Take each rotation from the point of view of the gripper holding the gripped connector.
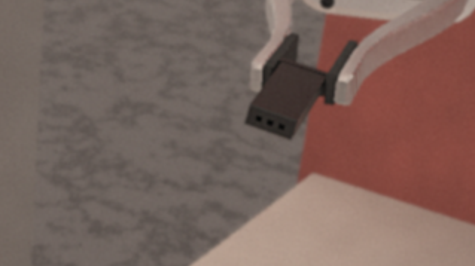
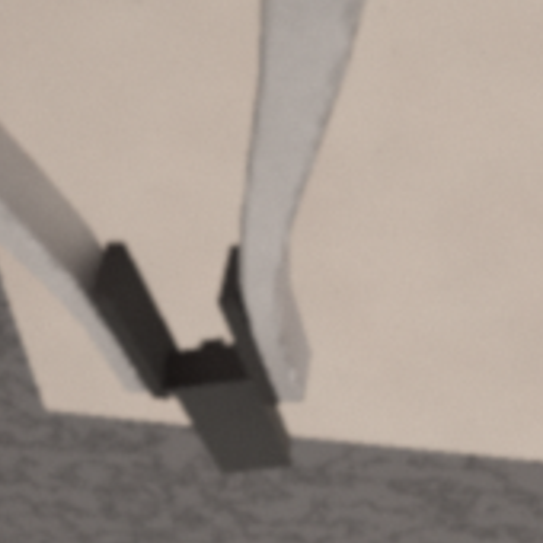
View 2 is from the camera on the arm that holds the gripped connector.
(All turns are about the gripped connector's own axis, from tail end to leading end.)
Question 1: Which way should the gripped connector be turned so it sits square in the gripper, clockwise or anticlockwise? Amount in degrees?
Clockwise, 11.1 deg
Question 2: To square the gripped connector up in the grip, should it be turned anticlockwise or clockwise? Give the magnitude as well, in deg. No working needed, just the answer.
Clockwise, 11.1 deg
